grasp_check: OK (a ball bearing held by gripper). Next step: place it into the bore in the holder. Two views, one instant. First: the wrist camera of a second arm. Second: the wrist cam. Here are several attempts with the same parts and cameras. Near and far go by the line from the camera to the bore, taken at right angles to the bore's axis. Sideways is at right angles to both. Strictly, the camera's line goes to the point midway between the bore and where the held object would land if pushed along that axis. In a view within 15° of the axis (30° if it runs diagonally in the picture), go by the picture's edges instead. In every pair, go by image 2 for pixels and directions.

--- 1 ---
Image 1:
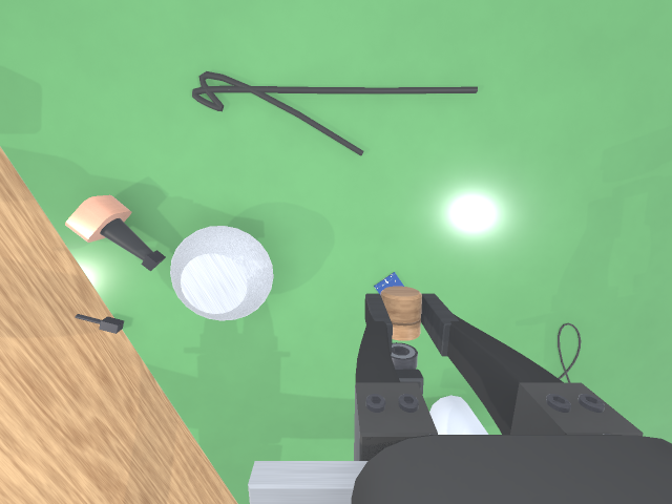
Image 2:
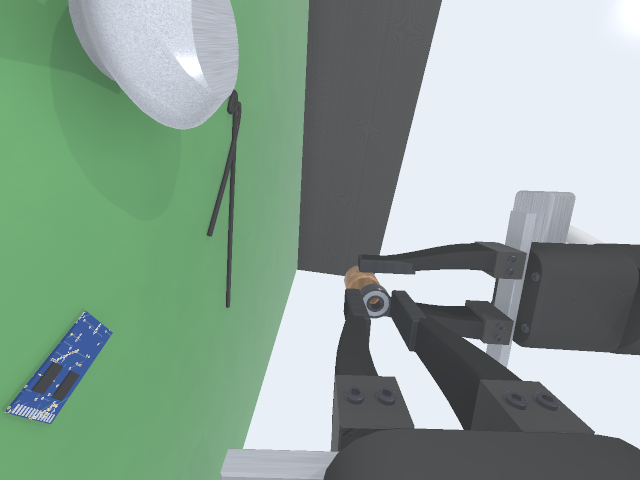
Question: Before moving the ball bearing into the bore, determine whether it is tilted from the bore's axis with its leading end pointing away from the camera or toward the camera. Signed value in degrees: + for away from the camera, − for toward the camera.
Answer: 0
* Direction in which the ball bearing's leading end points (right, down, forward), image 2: [-0.01, -0.21, 0.98]

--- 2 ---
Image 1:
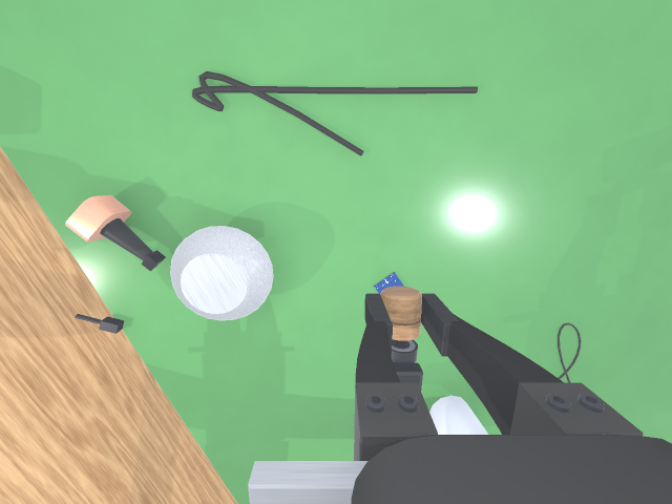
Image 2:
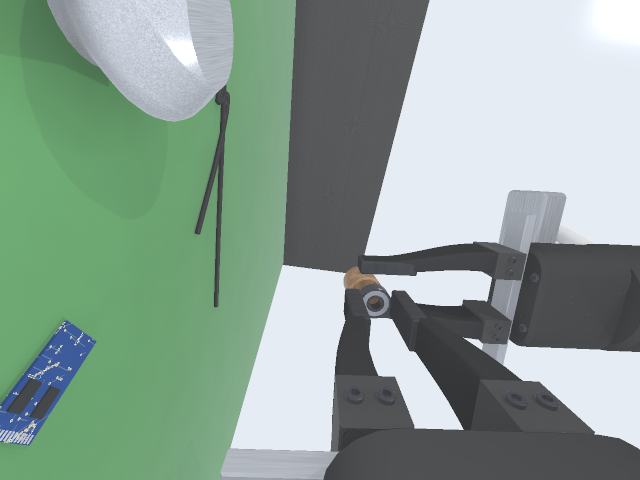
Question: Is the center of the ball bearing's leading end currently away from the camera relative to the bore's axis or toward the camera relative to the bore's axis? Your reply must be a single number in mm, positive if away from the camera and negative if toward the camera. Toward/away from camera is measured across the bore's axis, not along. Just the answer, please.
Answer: 2
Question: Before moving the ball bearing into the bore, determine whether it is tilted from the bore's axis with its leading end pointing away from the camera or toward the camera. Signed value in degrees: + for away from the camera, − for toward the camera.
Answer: 3
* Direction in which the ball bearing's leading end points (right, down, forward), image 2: [-0.01, -0.21, 0.98]

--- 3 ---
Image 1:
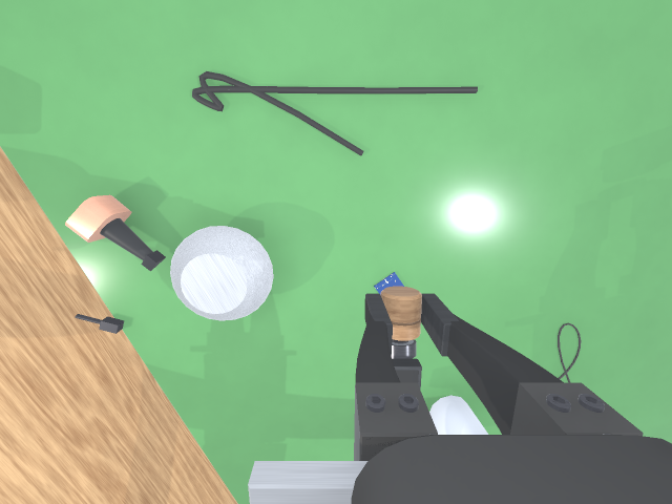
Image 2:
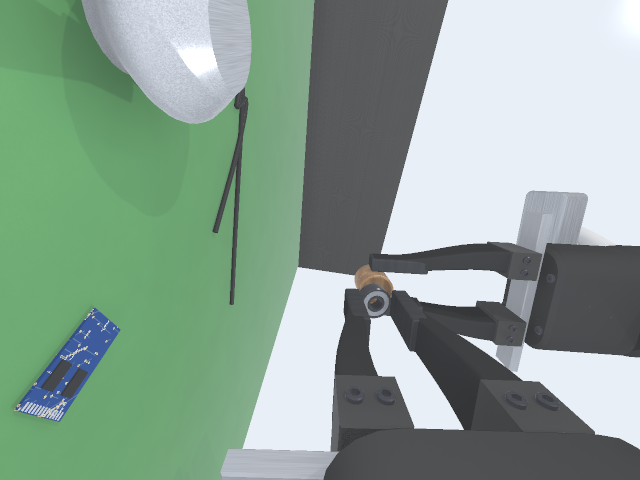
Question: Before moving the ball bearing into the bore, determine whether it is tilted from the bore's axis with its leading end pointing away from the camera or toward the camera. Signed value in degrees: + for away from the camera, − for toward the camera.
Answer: -5
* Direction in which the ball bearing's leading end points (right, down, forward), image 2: [-0.15, -0.24, 0.96]

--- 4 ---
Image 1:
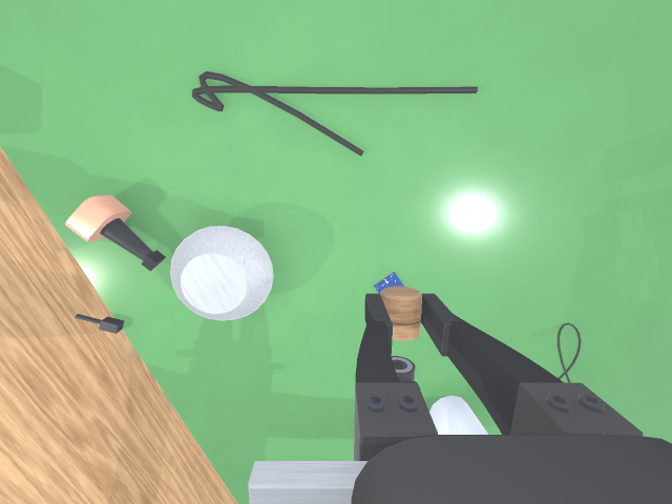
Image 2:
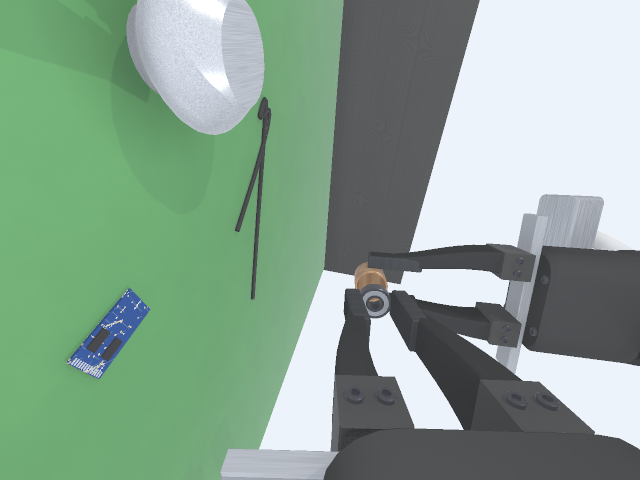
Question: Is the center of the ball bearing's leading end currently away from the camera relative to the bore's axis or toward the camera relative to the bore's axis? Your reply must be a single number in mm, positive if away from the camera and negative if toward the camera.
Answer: 0
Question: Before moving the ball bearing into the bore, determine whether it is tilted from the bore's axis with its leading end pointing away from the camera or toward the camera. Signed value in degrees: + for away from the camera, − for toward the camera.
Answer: 0
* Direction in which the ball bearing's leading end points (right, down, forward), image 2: [0.11, -0.20, 0.97]
